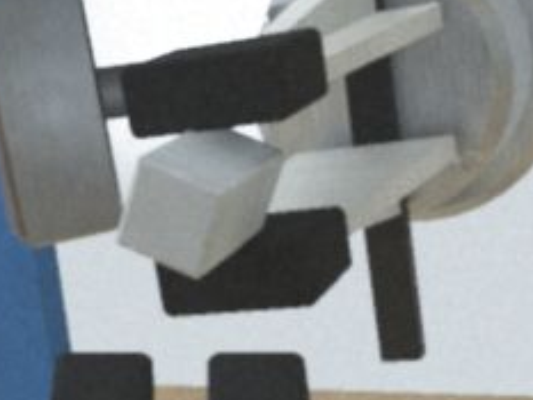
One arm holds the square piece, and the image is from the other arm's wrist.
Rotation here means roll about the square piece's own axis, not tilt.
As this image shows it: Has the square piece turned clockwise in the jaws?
yes

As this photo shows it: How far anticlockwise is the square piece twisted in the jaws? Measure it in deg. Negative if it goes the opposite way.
-28.4
